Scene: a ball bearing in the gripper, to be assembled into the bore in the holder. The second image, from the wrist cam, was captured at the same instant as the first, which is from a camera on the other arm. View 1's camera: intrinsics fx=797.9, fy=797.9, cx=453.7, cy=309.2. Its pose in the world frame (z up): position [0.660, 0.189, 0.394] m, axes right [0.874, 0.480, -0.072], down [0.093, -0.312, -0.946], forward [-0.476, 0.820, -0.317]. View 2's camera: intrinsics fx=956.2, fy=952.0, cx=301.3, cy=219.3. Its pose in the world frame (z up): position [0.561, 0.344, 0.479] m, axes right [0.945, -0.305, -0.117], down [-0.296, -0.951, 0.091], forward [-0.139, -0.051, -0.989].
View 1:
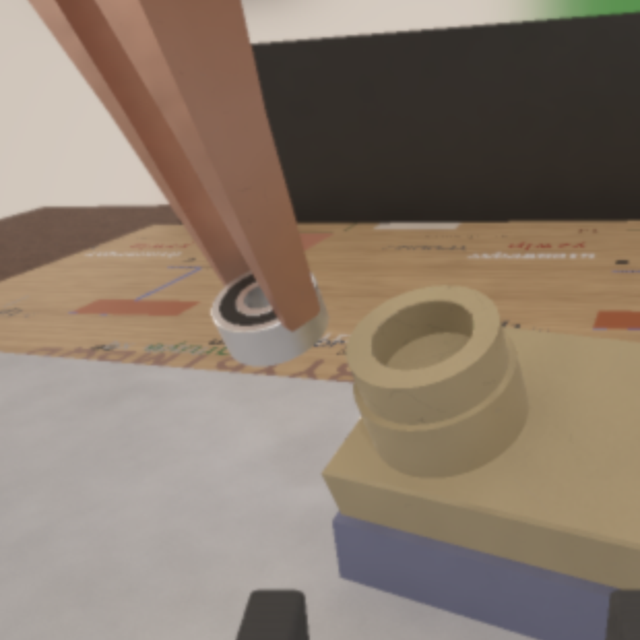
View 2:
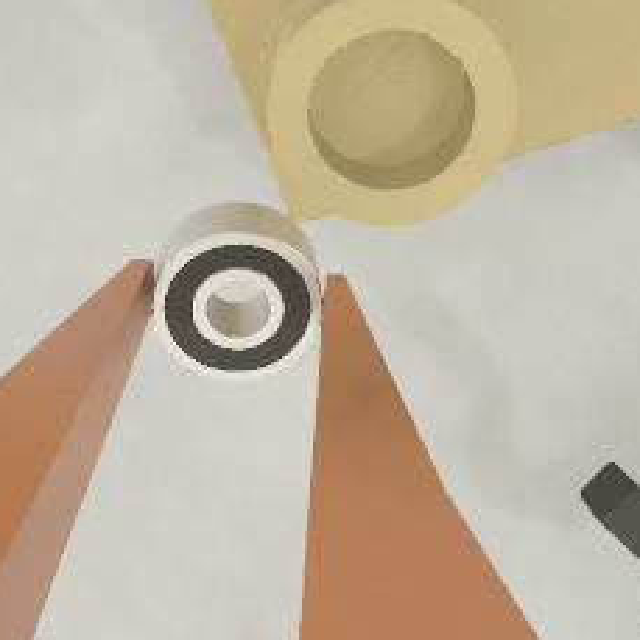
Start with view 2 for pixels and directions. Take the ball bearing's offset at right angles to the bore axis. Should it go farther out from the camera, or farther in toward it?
Farther in toward the camera, 24.0 mm.
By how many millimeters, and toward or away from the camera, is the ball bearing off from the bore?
24.0 mm away from the camera.
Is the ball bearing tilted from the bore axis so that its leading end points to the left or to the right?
left
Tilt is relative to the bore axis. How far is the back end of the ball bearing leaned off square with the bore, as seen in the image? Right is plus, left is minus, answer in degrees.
4°
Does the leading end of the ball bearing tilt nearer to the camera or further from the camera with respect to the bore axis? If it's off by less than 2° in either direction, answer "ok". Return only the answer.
ok
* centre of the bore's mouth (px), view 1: [421, 333]
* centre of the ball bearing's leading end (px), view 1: [278, 329]
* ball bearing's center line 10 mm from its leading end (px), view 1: [265, 299]
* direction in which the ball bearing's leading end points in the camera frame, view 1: [0.18, 0.76, 0.63]
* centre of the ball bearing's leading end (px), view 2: [237, 275]
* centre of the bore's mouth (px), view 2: [391, 113]
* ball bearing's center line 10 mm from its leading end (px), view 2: [238, 306]
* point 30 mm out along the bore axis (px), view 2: [410, 184]
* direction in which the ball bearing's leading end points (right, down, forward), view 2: [-0.07, -0.41, 0.91]
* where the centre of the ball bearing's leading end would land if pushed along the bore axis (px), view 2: [241, 250]
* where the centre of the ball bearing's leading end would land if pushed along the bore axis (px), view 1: [291, 357]
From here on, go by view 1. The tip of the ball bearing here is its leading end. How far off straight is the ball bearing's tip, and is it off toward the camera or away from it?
4°, away from the camera
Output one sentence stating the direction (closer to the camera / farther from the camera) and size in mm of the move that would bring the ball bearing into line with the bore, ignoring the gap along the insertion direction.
Move it 11.5 mm closer to the camera.
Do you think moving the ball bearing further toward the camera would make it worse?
No
